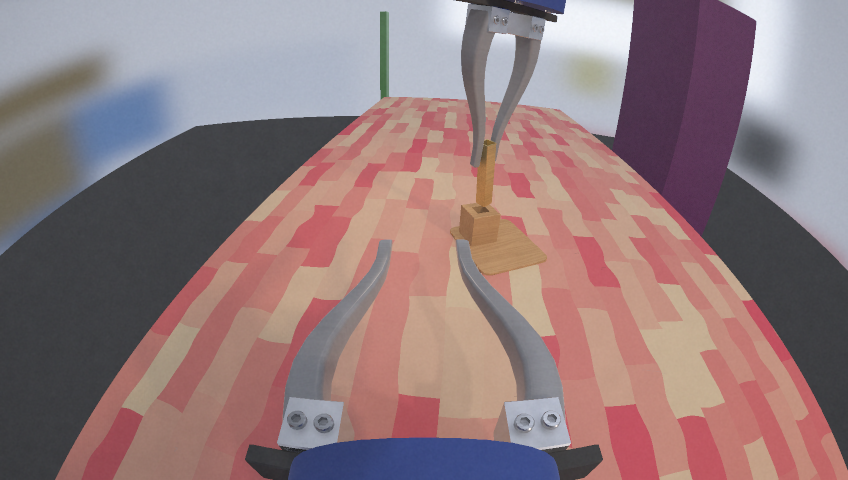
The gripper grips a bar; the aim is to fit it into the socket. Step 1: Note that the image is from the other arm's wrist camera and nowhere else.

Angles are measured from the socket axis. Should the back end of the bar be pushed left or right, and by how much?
Right, 2°

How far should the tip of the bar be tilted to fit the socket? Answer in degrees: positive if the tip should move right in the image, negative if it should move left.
-2°

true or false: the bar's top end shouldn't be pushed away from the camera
false

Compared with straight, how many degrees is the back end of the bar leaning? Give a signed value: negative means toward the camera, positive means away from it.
-8°

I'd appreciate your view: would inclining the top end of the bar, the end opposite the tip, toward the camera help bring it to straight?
No

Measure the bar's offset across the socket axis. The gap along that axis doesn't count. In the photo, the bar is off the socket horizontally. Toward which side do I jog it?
The left side

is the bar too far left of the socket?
no
